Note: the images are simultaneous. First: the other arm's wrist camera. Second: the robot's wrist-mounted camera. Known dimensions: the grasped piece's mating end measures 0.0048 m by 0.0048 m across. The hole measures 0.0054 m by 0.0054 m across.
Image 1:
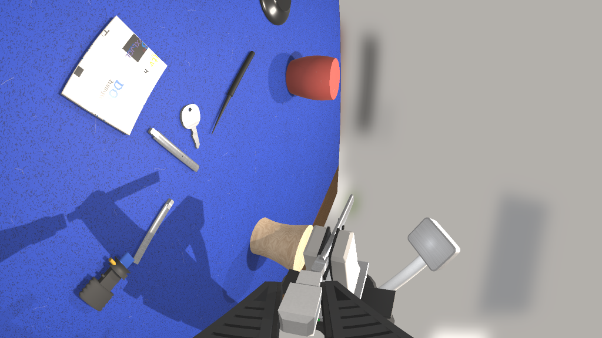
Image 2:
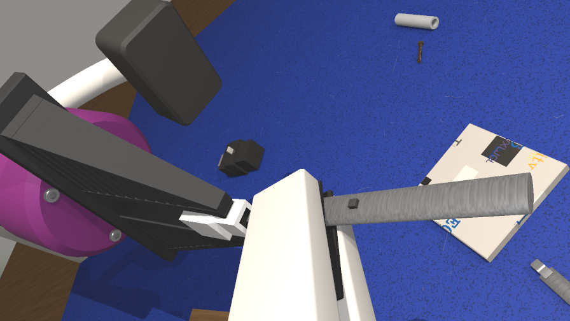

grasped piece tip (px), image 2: (253, 218)
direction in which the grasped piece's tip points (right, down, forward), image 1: [-0.39, 0.30, -0.87]
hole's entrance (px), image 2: (248, 219)
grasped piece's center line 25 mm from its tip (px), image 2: (317, 212)
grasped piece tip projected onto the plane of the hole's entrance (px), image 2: (245, 216)
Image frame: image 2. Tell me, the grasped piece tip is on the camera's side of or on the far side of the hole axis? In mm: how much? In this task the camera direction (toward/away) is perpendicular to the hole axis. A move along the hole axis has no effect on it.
1 mm to the camera's side
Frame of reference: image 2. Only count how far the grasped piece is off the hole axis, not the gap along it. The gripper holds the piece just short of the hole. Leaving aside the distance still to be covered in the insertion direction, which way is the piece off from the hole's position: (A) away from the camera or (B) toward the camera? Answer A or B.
B
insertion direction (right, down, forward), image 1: [-0.24, 0.23, -0.94]
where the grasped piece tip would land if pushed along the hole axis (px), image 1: (314, 279)
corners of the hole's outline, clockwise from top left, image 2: (246, 207), (256, 215), (249, 231), (239, 222)
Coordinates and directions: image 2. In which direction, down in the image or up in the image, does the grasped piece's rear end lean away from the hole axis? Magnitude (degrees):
8° up
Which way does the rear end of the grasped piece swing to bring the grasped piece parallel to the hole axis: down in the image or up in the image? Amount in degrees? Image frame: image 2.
8° down
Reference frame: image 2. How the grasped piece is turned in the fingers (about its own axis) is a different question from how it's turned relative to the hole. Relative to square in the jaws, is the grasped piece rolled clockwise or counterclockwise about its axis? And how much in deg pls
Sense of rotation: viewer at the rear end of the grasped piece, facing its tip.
0°
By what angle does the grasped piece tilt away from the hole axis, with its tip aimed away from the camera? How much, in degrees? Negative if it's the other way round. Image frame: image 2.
+7
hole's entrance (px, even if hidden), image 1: (311, 279)
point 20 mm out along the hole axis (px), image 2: (299, 226)
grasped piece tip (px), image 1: (316, 274)
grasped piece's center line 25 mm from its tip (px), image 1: (332, 240)
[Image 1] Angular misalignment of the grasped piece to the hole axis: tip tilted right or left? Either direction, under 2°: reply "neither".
left
